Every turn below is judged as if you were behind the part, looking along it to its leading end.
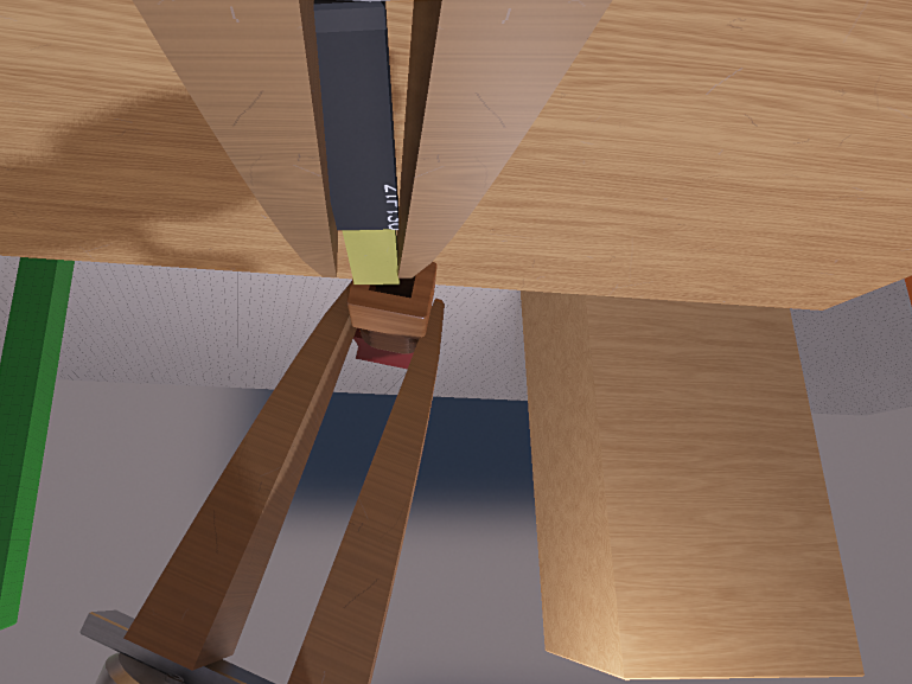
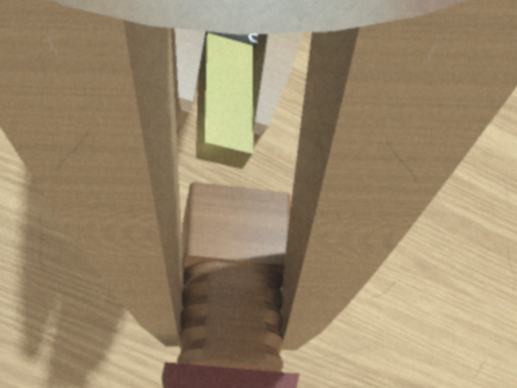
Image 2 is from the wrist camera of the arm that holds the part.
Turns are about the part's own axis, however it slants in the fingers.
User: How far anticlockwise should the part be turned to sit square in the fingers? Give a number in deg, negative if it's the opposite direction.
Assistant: 8
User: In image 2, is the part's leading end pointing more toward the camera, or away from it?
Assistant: Away
